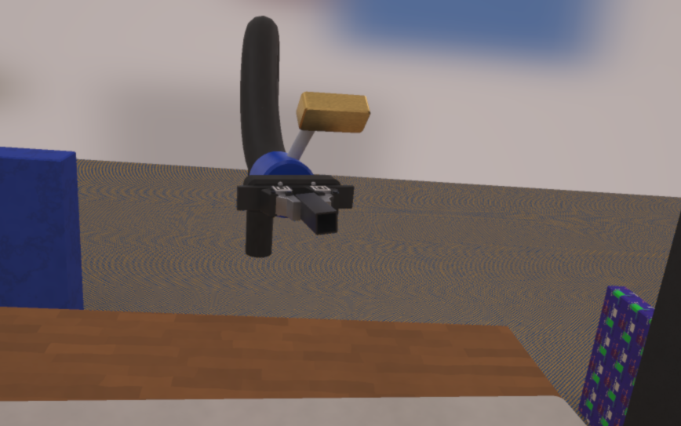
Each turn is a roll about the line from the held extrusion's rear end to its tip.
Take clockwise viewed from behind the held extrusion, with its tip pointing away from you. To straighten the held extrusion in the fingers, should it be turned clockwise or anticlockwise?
anticlockwise
